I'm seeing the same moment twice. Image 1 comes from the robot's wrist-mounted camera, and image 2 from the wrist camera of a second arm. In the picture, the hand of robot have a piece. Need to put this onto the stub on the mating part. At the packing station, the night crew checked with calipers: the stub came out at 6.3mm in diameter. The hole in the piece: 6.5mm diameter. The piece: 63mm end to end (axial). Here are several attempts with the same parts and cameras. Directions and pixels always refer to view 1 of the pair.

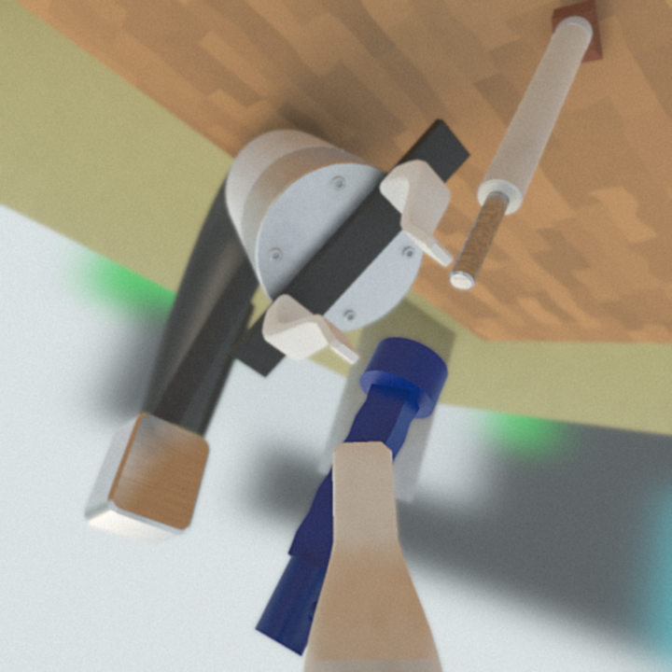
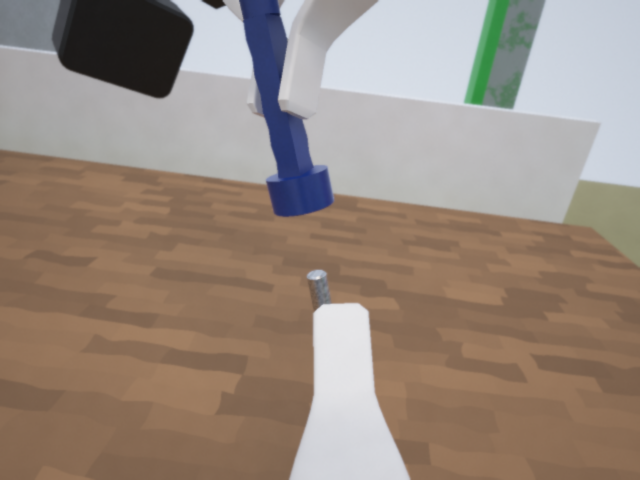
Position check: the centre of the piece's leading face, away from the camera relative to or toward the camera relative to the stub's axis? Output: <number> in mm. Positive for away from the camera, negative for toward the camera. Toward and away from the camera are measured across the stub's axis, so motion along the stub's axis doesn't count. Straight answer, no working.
4.3
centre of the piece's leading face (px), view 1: (412, 361)
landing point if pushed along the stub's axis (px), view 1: (446, 287)

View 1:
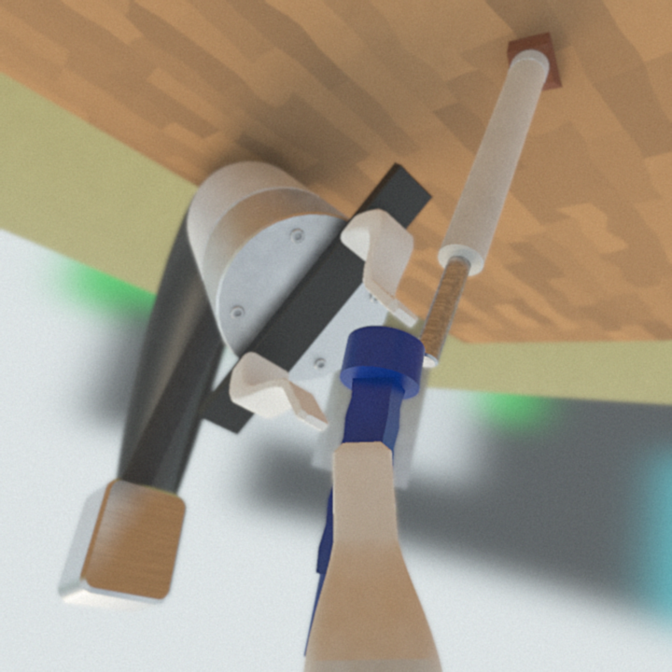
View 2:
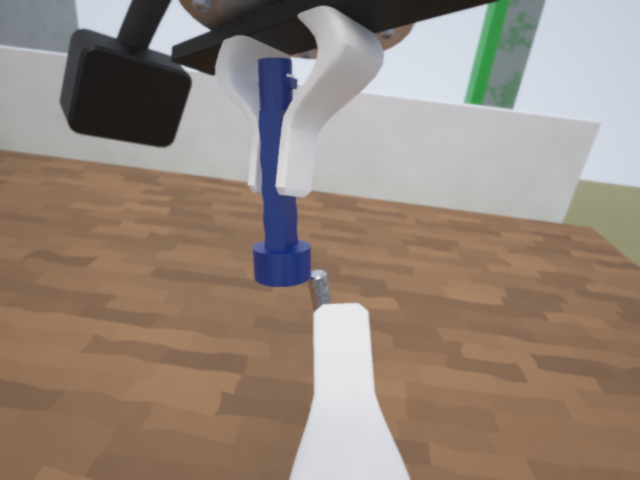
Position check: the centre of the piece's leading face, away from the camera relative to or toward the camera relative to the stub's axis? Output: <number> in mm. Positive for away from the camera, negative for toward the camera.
-4.4
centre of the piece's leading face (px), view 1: (386, 344)
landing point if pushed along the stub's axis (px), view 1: (388, 338)

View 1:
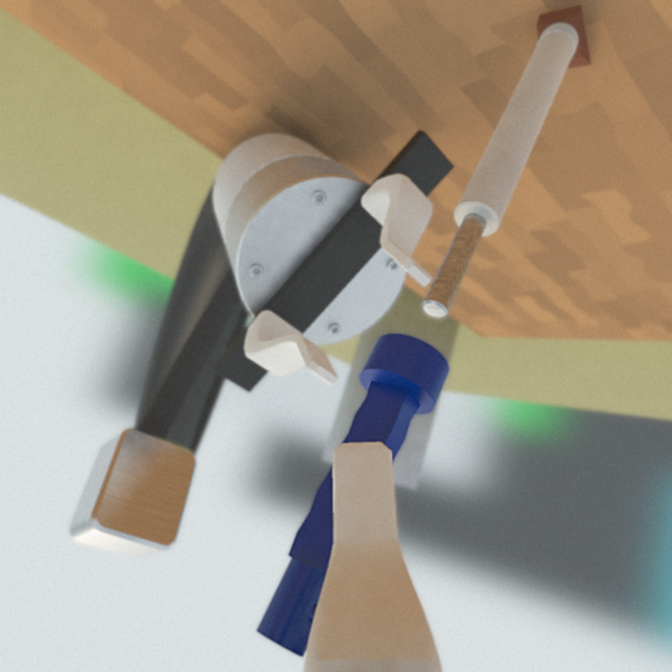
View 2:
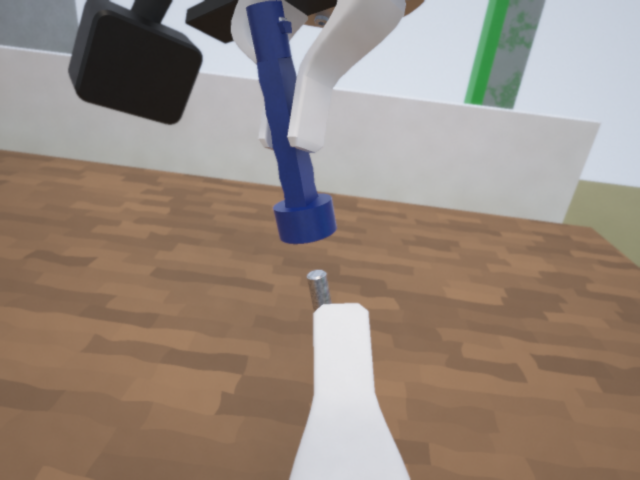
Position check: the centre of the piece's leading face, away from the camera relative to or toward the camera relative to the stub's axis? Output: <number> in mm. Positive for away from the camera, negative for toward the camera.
0.0
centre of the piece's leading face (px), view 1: (412, 356)
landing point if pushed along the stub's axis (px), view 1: (433, 310)

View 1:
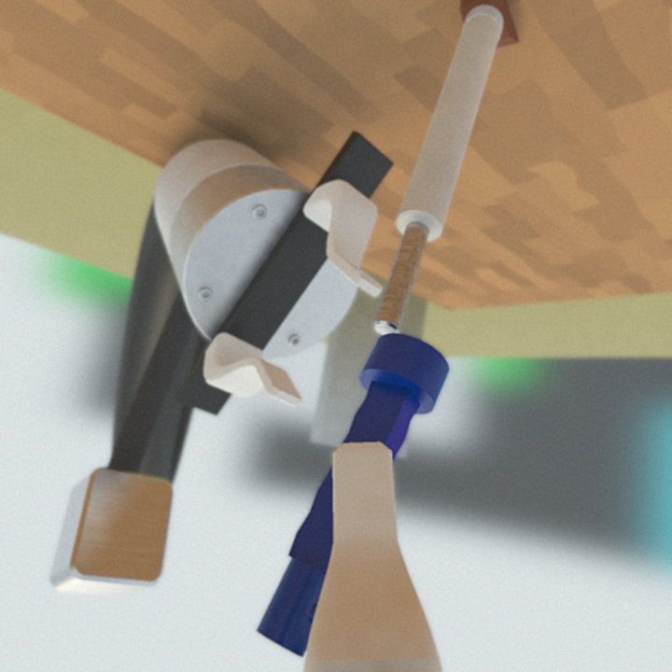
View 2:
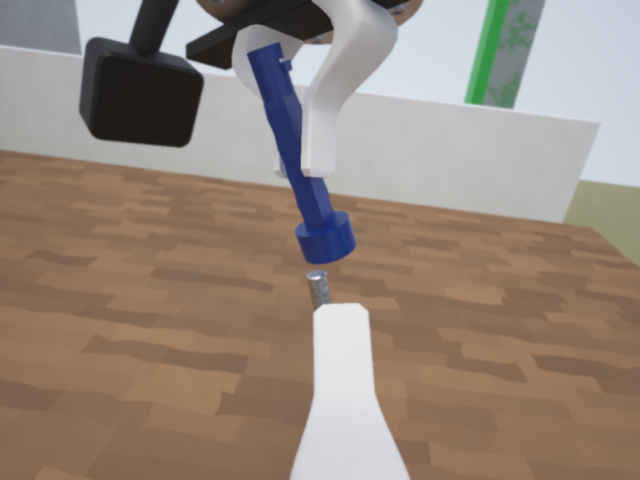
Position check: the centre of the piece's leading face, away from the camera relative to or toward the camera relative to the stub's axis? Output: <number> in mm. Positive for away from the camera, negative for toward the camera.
-0.6
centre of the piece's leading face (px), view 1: (412, 356)
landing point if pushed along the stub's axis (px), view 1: (417, 338)
